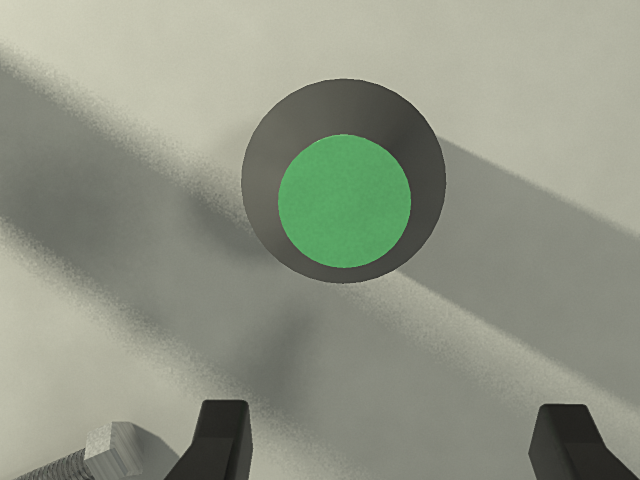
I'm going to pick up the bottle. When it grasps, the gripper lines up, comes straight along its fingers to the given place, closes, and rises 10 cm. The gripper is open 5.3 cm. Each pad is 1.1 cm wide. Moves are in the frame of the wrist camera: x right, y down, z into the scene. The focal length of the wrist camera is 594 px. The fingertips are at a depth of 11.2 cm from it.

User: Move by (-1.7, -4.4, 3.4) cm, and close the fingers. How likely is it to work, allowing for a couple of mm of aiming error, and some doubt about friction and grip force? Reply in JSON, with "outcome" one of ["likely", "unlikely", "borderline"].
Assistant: {"outcome": "likely"}
